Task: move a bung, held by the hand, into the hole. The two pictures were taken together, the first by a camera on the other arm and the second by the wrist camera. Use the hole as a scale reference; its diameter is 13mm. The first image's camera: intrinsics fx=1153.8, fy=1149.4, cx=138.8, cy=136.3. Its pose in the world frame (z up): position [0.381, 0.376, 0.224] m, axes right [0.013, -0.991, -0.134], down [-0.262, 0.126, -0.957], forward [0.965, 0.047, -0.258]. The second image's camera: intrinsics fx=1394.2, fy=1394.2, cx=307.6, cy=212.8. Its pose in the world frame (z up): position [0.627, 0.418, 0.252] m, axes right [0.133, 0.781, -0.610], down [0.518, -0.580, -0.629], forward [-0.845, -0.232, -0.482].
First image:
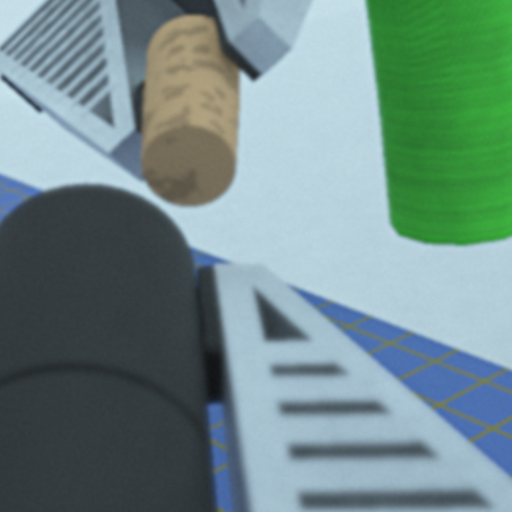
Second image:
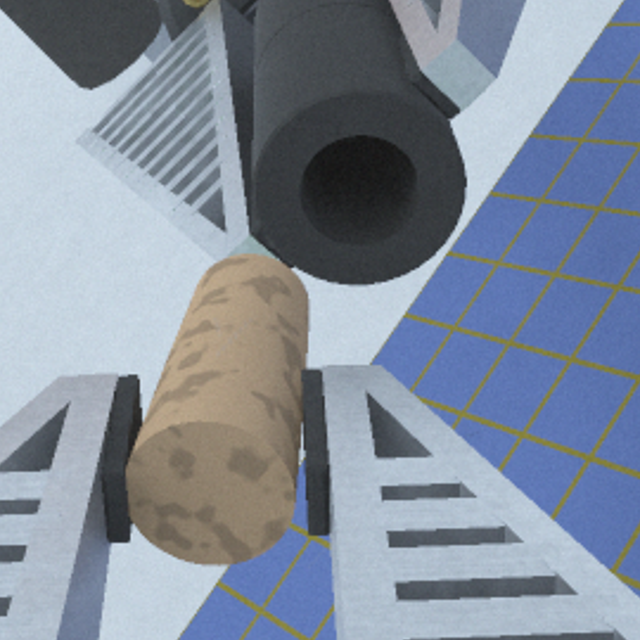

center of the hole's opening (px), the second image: (359, 191)
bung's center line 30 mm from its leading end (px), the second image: (211, 485)
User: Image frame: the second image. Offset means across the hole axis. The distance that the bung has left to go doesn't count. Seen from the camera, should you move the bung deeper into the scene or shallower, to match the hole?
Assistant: Shallower
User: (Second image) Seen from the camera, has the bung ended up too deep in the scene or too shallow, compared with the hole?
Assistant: Too deep
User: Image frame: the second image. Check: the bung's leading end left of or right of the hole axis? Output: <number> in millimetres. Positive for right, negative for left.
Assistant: -11.9
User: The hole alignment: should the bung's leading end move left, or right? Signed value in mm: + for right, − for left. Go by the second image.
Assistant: 11.9
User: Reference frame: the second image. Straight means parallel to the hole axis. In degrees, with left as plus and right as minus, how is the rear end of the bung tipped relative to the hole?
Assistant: +6°
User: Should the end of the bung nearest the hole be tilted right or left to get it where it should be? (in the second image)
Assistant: left
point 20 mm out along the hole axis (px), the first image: (94, 193)
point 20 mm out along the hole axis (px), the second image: (373, 275)
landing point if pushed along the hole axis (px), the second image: (252, 233)
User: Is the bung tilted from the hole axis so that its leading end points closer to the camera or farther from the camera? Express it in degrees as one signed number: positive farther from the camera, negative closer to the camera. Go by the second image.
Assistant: 1
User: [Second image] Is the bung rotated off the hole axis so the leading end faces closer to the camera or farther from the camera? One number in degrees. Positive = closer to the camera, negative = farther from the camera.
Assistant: -1
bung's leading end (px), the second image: (251, 306)
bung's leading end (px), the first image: (188, 167)
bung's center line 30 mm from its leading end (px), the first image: (193, 62)
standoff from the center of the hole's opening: 16.9 mm
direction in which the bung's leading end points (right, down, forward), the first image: [-0.06, 0.48, -0.88]
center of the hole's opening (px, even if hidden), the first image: (88, 276)
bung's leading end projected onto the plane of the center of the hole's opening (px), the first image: (195, 235)
